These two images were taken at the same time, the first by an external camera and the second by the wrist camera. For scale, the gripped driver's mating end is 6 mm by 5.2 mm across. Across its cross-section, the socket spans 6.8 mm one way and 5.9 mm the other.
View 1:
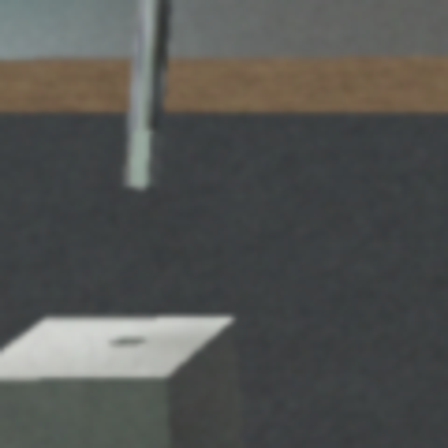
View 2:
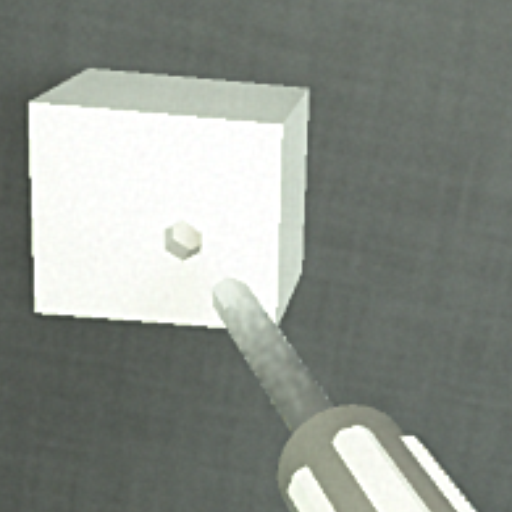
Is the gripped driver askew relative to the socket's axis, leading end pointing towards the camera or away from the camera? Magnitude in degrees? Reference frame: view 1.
21 deg towards
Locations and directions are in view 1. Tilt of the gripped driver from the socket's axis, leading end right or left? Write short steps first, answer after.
Leading end at (141, 189)
30 mm back along its center line: (153, 21)
If it were straight, that would be at (127, 19)
The difference has a component of 25.6 px right
At about 5.72 px/mm, that's 25.6 / 5.72 = 4.5 mm
Its rear end leans asin(4.5 / 30) = 9° that way, so its leading end points left
Final answer: left
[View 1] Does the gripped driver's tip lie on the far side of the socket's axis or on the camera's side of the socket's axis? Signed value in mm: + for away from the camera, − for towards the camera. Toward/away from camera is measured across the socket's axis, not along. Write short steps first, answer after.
View 1: leading end at (141, 189), socket at (128, 340)
View 2: leading end at (229, 293), socket at (181, 242)
Let g be the gap along the axis, d the offset away from view 1's camera, and s the offset to the right in view 1
s ≈ 4.2 mm
In view 1 it looks 25.6 mm out along the axis: 0.97 g + 0.24 d = 25.6
In view 2 it looks 2.0 mm out along the axis: 0.34 g - 0.76 d + 0.56 s = 2.0
Solving: g = 23.7 mm, d = 11.0 mm
Final answer: 11.0
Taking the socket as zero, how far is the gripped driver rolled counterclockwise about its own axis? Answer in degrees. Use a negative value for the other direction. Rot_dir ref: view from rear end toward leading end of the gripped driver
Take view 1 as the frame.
6
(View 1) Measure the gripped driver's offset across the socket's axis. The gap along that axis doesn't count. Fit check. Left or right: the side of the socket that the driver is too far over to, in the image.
Right
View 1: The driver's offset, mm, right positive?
4.2 mm
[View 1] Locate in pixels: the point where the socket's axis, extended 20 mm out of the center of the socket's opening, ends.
(119, 226)
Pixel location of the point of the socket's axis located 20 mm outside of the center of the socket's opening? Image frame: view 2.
(153, 277)
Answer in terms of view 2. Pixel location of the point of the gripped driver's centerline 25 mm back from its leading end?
(271, 356)
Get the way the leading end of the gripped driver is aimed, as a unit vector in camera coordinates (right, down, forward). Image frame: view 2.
[-0.41, -0.38, 0.83]
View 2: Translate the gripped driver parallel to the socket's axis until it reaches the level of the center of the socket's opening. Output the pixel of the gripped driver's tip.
(254, 249)
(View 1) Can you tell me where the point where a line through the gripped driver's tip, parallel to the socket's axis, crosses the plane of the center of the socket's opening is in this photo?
(151, 323)
